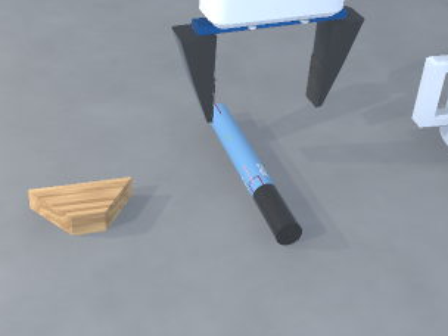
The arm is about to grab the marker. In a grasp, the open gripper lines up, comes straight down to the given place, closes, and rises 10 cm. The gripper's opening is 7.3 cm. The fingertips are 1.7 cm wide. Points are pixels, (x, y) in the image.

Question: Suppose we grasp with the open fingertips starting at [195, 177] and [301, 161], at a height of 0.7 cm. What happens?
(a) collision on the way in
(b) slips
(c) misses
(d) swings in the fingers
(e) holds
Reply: e
